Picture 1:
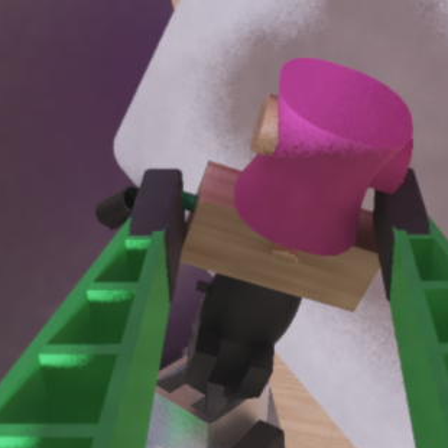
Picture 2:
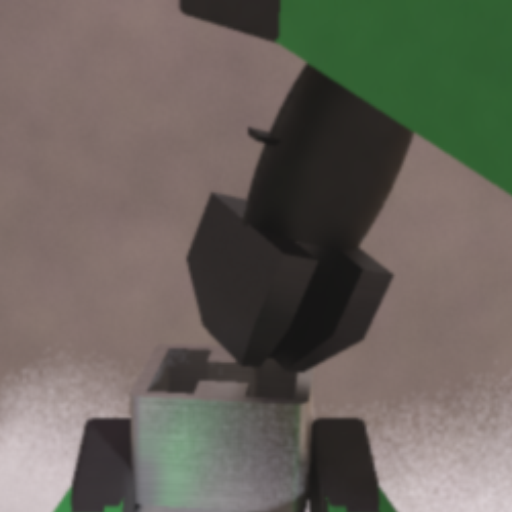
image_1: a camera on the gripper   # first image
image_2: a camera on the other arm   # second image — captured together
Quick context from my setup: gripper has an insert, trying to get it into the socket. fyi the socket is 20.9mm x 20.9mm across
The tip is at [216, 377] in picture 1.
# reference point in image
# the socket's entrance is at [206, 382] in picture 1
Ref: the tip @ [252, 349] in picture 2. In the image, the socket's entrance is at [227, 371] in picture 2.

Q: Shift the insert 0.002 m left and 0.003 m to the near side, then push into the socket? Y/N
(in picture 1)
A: No. That move goes the wrong way. Tilt the insert's back end 14° left and 15° to the far side, pivoting on its tip. Twist it 38° clockwise, as seen from its back end. Move the insert 0.002 m left and 0.003 m to the far side. Then slide it straight in.

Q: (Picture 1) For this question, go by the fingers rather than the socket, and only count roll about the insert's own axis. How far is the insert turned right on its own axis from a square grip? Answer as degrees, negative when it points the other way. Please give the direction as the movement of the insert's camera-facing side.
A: -3
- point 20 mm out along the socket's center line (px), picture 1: [210, 318]
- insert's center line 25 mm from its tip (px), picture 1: [245, 315]
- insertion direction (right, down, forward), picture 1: [-0.08, 0.91, 0.40]
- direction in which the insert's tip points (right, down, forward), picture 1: [-0.33, 0.74, 0.59]
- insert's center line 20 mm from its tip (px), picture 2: [306, 224]
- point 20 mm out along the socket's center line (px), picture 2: [229, 238]
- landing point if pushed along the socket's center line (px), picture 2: [252, 374]
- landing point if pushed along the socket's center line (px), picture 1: [215, 389]

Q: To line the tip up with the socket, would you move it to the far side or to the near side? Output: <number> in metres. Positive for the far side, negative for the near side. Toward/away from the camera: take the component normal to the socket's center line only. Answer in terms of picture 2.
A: 0.001

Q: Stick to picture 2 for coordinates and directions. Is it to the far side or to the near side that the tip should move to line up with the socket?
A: far side
